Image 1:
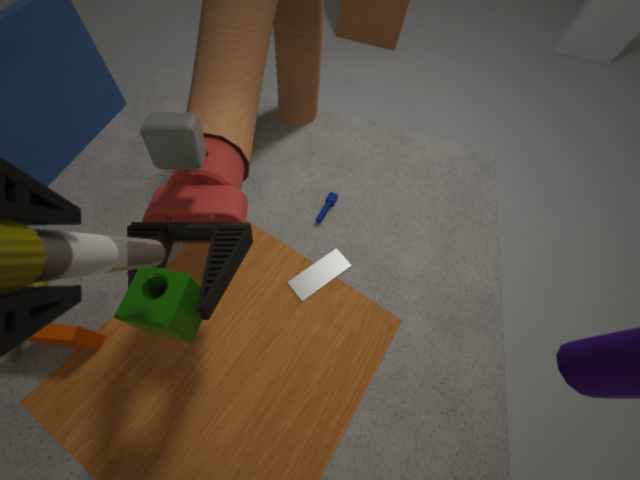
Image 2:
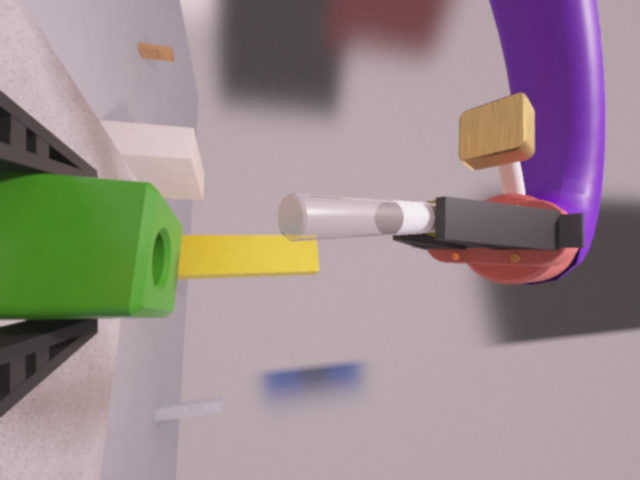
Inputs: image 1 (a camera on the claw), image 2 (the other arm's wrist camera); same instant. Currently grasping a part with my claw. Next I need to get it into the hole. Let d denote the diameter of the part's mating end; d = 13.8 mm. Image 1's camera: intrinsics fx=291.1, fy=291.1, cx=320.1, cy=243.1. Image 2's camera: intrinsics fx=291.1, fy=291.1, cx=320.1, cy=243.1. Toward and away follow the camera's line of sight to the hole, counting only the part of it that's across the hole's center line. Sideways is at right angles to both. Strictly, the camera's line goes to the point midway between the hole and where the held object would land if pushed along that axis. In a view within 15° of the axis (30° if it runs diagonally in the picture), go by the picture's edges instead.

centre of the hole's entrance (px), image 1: [153, 286]
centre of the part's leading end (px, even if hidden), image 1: [151, 253]
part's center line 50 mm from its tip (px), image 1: [93, 254]
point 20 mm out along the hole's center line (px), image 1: [136, 273]
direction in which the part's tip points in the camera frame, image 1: [-0.17, 0.02, 0.99]
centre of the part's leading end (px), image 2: [289, 217]
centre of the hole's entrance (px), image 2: [162, 259]
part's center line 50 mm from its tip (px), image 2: [391, 217]
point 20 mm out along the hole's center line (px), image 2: [238, 261]
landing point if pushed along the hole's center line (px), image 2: [159, 209]
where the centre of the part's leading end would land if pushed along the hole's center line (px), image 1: [177, 278]
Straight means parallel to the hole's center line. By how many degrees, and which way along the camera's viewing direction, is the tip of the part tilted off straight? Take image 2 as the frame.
28° toward the camera
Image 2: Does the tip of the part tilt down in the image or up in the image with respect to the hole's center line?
down
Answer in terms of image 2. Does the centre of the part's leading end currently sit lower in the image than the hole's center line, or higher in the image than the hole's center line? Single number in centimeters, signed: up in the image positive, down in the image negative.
+1.3
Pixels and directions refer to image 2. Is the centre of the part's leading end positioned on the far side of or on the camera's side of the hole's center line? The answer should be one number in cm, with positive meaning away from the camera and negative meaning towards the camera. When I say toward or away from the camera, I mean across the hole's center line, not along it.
-0.4
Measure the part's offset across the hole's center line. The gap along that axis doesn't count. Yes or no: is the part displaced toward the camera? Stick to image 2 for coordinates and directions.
Yes
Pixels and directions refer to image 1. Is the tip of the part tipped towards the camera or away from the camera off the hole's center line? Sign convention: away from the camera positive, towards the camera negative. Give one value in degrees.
+24
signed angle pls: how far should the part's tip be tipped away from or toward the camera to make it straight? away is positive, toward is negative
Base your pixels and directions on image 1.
-24°
